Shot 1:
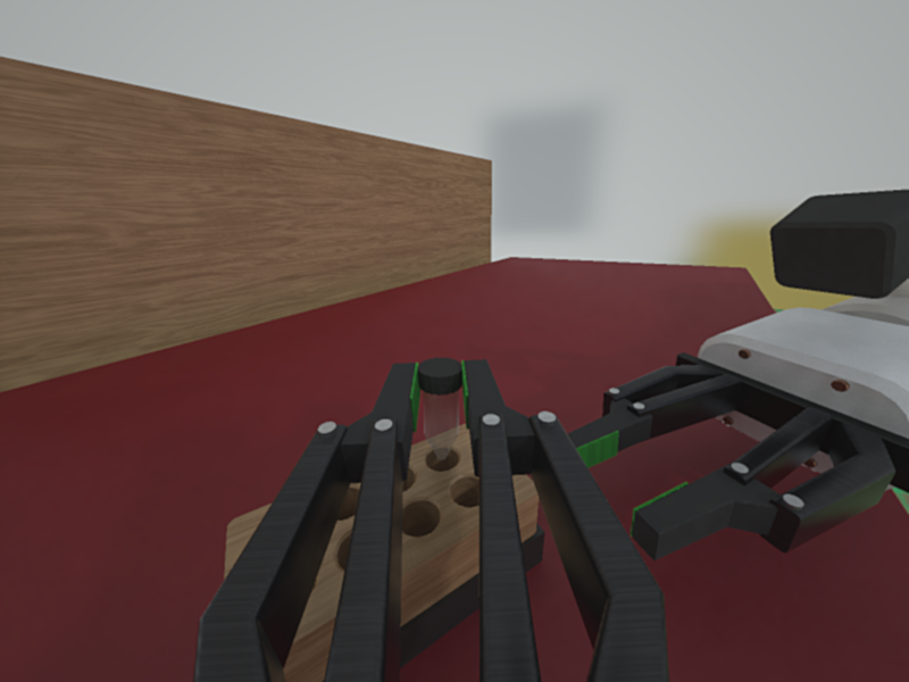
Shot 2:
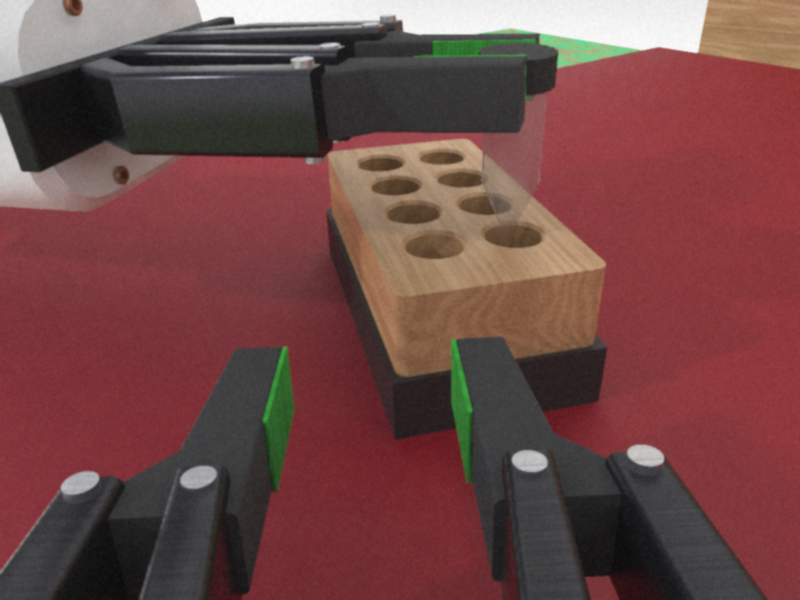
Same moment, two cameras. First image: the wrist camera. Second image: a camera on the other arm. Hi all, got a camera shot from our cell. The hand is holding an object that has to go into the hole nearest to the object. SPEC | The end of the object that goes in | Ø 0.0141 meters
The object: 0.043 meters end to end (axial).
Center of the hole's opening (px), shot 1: (442, 457)
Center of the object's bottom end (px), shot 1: (441, 456)
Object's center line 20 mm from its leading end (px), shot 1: (441, 418)
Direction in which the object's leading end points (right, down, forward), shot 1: [0.00, 0.93, 0.36]
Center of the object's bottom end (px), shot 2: (507, 226)
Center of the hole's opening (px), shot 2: (513, 233)
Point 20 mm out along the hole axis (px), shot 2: (518, 158)
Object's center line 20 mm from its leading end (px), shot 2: (512, 152)
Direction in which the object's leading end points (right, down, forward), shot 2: [0.03, 0.84, 0.54]
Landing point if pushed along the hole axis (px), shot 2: (507, 232)
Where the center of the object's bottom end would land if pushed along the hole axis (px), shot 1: (442, 460)
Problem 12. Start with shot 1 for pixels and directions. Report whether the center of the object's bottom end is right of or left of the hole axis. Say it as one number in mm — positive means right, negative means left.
-0.1
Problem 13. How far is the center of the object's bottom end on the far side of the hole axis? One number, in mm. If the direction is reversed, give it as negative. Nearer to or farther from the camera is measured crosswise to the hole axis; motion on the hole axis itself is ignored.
-1.6
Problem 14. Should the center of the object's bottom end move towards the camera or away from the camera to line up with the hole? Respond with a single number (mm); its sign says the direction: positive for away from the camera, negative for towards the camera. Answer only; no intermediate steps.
1.6
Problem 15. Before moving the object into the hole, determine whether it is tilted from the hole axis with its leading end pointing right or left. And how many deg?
2.1° left
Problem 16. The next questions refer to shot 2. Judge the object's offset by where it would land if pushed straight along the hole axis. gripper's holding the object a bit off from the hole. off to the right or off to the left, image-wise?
to the left
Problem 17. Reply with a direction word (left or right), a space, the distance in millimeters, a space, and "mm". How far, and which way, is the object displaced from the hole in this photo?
left 1.6 mm
